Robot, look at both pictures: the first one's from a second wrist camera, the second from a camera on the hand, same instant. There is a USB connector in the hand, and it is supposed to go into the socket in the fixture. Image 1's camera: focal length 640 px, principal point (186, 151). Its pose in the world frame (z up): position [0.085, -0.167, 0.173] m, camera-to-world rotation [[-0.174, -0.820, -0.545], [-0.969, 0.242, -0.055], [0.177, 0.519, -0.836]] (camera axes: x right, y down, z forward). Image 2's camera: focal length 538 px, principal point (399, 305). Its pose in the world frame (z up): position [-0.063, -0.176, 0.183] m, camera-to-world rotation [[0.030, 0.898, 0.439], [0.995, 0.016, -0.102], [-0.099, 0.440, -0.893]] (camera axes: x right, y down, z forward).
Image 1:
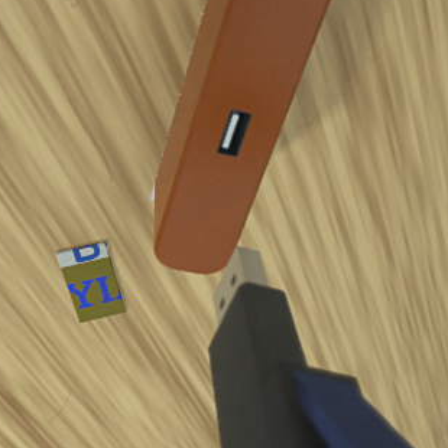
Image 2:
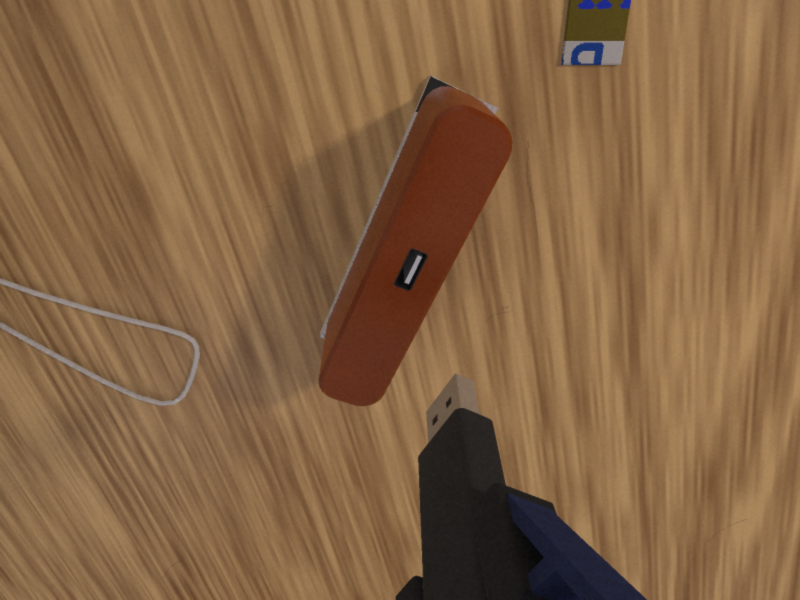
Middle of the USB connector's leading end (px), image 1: (235, 274)
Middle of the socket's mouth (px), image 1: (234, 133)
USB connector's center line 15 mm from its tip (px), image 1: (248, 334)
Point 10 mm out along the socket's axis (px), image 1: (238, 153)
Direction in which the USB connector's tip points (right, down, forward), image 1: [-0.06, -0.46, 0.89]
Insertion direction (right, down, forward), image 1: [-0.04, -0.49, 0.87]
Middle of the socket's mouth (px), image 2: (410, 270)
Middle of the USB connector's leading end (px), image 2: (449, 396)
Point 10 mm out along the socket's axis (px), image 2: (412, 285)
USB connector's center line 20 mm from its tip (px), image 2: (458, 472)
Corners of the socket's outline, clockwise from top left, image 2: (411, 249), (427, 255), (409, 290), (394, 284)
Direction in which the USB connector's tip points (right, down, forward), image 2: [0.00, -0.53, 0.85]
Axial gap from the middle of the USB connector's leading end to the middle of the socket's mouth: 55.6 mm
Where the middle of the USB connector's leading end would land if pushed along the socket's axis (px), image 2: (427, 276)
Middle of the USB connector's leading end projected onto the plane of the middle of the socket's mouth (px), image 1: (213, 129)

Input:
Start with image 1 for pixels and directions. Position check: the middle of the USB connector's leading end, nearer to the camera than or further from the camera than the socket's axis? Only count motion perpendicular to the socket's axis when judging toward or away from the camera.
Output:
Nearer

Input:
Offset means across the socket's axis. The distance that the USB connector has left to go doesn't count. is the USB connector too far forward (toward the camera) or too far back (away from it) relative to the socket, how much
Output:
too far forward, 2.4 mm

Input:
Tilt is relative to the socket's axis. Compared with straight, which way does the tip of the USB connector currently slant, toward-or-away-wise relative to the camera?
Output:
Away from the camera

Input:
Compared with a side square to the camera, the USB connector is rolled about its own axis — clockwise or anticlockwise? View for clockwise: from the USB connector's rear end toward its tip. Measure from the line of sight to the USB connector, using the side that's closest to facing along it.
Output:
Clockwise

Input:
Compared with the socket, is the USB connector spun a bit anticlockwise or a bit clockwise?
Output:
clockwise

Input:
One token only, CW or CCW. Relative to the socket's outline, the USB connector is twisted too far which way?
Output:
CW

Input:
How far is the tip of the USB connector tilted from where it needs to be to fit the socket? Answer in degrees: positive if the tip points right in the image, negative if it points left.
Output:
-2°

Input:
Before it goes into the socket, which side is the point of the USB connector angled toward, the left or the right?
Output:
It's angled toward the left.

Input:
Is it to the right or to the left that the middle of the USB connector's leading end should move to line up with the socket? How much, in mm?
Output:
5.0 mm right
